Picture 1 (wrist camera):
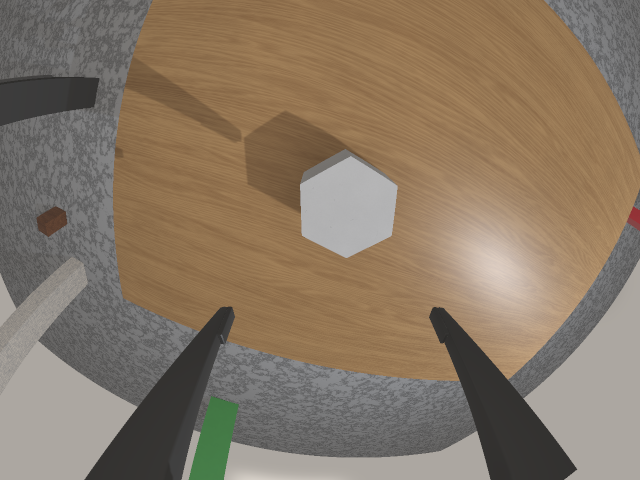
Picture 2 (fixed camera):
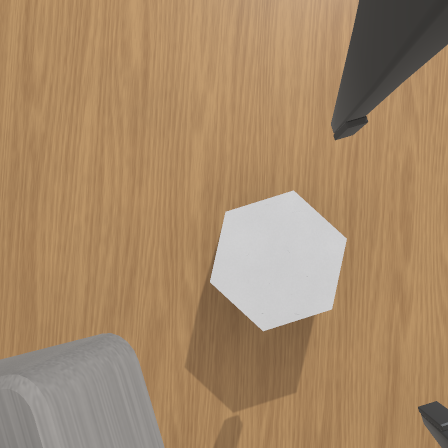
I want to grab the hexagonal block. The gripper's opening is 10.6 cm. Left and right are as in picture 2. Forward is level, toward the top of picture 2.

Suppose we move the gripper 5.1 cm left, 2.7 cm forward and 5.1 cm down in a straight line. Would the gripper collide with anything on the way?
No
